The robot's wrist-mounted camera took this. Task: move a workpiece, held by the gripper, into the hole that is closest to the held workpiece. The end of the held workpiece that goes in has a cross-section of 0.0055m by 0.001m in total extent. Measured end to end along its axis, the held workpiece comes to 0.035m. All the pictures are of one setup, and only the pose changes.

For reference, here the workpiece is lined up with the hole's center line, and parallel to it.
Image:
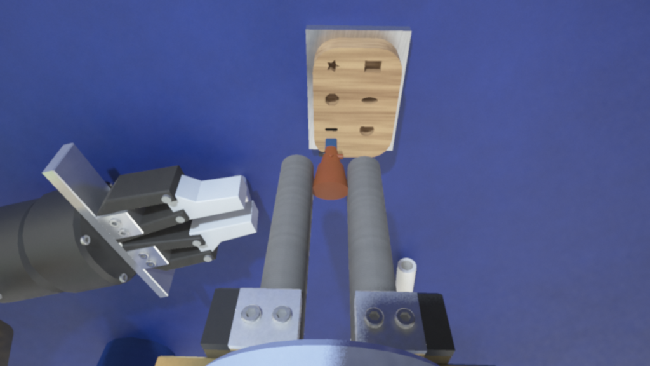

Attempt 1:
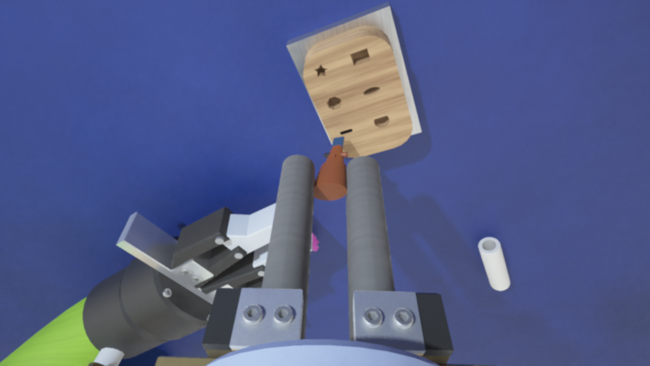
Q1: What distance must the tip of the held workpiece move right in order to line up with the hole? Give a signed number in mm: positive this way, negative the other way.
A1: 3.5
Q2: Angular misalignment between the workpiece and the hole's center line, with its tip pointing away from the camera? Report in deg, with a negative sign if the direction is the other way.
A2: -2

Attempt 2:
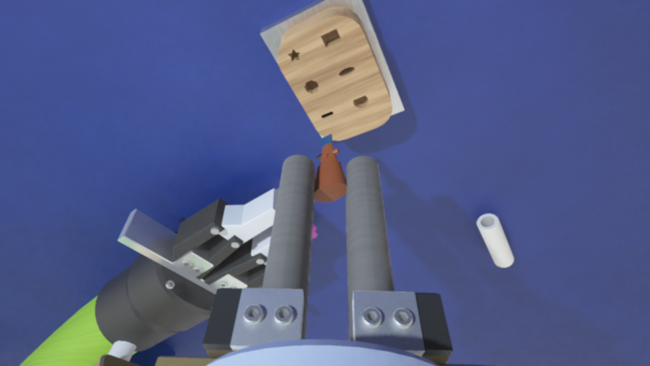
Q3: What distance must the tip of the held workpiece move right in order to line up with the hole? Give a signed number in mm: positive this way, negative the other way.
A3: 0.1
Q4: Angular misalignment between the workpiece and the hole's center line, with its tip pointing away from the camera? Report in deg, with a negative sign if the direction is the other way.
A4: -3

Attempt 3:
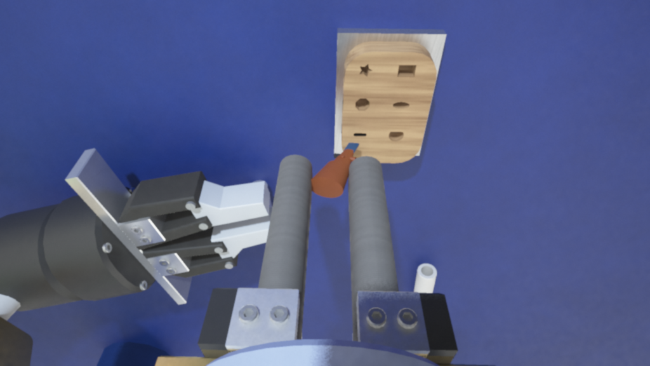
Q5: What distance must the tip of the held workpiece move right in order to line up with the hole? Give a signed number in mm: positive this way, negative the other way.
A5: 3.1
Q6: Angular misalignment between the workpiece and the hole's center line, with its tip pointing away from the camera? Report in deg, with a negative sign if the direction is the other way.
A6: 6

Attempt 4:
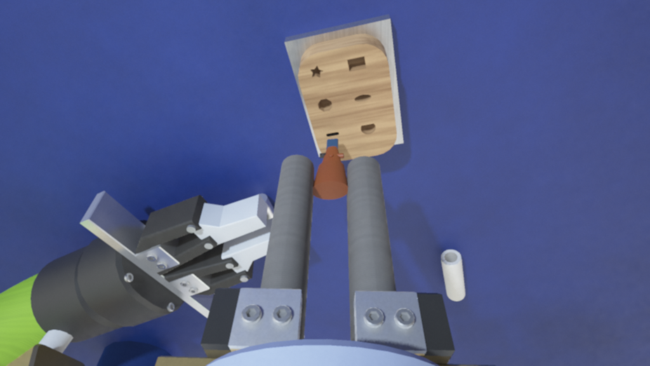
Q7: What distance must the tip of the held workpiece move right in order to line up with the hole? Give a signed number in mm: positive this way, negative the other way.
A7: 0.0
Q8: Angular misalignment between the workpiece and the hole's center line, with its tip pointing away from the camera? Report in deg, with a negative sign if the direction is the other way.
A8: 1

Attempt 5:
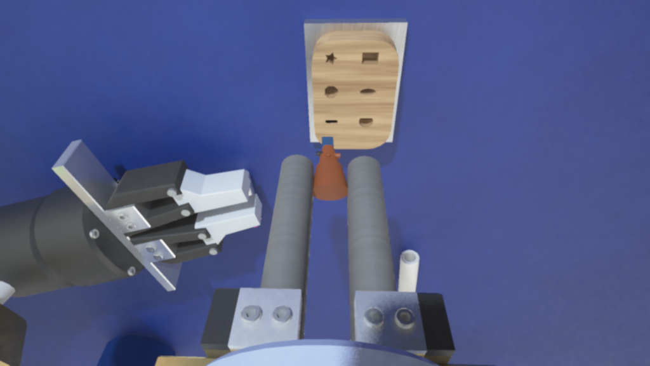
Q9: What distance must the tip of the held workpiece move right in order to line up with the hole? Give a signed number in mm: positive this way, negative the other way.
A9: 1.7
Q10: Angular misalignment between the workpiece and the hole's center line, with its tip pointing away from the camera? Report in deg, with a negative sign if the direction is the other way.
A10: -2
